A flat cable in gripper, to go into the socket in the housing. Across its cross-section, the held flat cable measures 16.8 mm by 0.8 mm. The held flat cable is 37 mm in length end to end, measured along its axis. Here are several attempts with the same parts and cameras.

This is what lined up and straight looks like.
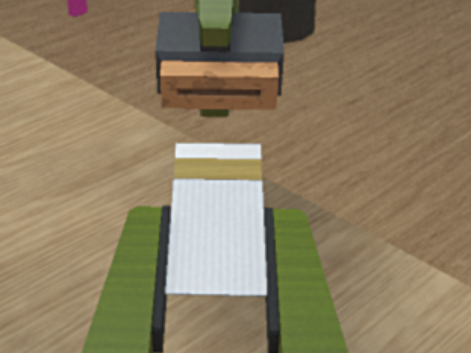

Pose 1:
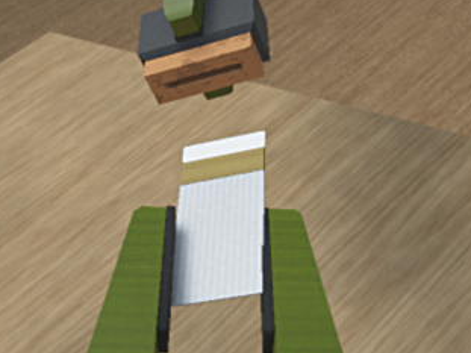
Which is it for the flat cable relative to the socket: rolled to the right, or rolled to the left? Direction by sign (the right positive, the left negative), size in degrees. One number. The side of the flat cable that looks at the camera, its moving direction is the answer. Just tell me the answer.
0

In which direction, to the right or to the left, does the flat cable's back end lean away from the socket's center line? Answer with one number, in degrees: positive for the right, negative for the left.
-3

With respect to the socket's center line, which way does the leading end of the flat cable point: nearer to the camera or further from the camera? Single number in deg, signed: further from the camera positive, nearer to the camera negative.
-2

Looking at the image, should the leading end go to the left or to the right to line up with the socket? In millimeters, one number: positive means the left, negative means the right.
+4.3

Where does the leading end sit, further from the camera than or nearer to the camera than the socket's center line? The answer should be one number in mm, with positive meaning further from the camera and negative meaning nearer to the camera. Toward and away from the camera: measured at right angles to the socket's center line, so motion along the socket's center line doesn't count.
-3.4

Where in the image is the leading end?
(224, 140)

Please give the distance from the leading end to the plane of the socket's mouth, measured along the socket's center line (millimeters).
24.0 mm

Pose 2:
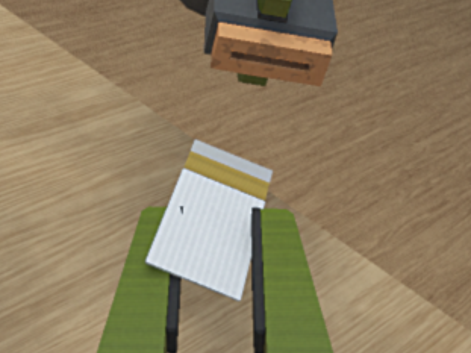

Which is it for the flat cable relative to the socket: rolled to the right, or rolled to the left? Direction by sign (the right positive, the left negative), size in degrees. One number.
+6

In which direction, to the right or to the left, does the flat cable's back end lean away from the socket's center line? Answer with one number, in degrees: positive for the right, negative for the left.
-10

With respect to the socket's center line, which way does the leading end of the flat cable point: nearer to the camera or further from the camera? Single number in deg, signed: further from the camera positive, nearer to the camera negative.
+10

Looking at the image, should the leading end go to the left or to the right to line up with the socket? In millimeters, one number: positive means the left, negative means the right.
-8.4

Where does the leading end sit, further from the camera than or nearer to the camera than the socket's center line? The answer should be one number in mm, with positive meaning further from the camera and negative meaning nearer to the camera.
+5.3

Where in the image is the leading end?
(233, 156)

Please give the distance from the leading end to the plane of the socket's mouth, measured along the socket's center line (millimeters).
23.8 mm

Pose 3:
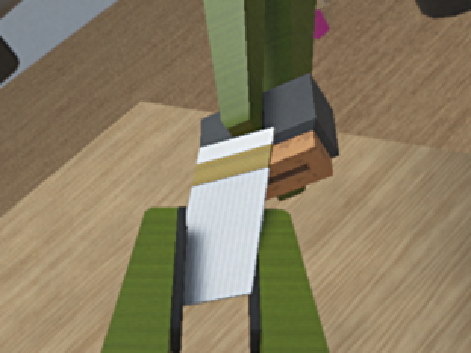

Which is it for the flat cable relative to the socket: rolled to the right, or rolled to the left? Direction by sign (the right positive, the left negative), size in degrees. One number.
-1

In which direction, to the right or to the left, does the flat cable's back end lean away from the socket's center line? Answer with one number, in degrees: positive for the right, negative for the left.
-8

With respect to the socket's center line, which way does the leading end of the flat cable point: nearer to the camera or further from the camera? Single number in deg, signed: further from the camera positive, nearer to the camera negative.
-6

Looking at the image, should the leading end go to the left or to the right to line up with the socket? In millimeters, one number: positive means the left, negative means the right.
-6.5

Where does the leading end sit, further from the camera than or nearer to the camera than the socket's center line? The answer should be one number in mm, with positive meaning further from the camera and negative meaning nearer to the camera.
-15.2

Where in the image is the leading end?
(236, 139)

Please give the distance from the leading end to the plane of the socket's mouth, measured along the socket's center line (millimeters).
3.4 mm

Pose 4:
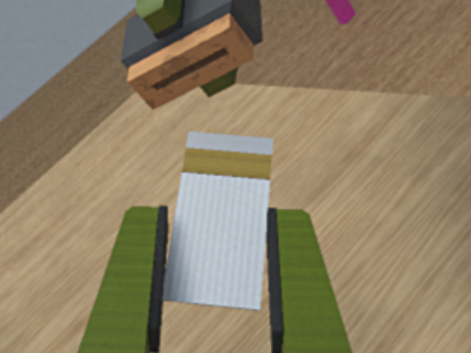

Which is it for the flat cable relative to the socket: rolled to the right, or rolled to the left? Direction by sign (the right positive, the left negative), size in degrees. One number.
+34

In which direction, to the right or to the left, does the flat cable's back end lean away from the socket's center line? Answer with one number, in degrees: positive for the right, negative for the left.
-5

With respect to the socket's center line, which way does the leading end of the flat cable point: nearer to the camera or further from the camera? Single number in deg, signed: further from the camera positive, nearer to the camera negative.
-9

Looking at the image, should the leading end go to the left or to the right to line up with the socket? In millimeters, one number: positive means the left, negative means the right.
+8.6

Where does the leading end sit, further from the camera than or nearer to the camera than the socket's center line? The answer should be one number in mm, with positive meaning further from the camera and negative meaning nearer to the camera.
+6.8

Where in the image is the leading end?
(230, 136)

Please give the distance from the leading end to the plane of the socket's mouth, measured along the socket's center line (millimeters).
12.1 mm

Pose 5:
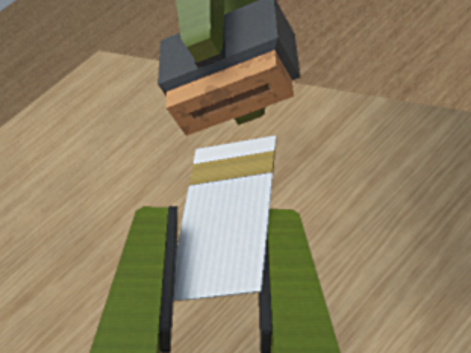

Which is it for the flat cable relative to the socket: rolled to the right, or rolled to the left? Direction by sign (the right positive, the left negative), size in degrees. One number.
+7

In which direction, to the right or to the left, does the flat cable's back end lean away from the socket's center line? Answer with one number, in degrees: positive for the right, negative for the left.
-8

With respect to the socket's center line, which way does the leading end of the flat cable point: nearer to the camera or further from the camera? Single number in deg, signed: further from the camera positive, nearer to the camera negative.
+1

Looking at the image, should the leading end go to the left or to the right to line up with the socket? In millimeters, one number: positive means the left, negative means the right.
+1.0

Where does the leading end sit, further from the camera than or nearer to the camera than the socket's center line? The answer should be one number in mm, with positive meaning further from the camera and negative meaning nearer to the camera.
+2.1

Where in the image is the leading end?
(235, 144)

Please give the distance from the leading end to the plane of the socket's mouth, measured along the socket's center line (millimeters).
10.2 mm

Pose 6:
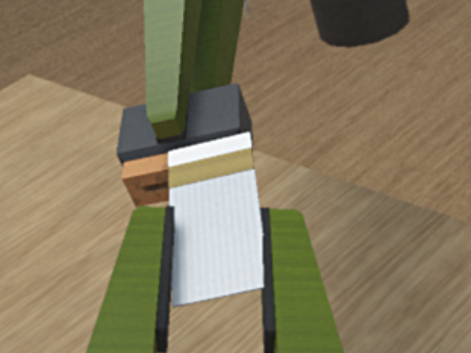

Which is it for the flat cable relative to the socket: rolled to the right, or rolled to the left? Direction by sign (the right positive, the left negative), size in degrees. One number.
+1

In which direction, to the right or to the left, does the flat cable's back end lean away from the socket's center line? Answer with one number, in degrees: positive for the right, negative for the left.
+4

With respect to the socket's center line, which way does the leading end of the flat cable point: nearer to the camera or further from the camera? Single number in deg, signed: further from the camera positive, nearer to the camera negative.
-2

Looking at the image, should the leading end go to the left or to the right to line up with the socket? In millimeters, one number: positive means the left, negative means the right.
+4.9

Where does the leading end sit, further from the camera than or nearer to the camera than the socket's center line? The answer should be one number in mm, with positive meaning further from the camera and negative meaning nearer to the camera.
-15.7

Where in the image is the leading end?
(209, 143)

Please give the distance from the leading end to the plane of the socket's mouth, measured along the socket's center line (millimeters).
4.8 mm

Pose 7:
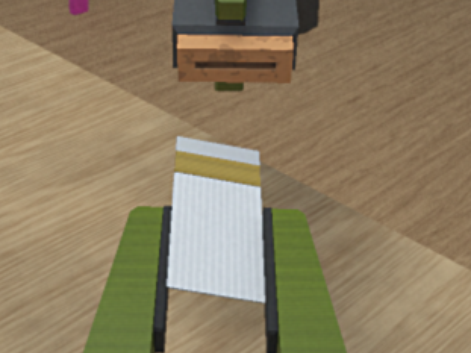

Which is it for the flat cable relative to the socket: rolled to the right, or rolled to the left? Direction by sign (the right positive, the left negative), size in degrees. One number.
+13

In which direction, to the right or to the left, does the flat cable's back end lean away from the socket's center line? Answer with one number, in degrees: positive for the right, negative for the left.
0

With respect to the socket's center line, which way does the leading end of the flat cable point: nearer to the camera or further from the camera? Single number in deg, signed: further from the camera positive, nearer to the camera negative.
0

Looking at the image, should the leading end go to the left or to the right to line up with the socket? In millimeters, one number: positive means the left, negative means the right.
-3.5

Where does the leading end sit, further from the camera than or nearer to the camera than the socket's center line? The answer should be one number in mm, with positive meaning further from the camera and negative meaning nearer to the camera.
+2.7

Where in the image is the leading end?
(217, 145)

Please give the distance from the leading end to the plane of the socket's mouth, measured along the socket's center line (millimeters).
22.8 mm
